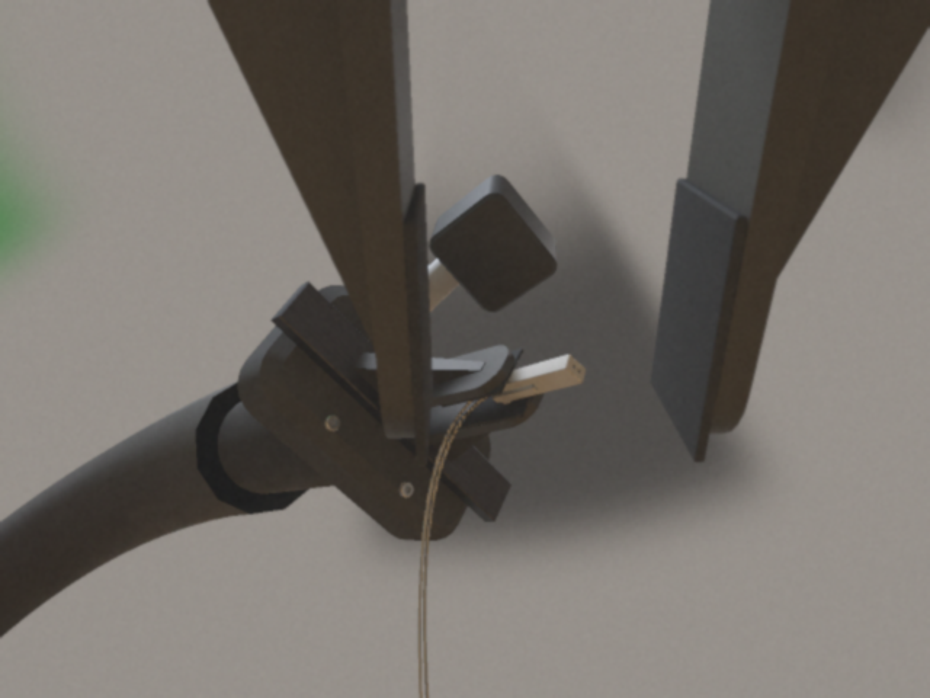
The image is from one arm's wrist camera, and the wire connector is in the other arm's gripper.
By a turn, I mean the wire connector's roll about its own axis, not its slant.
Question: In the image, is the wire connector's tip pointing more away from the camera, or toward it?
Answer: Toward
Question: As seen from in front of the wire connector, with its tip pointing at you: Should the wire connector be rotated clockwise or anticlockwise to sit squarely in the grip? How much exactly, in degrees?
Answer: Clockwise, 10°
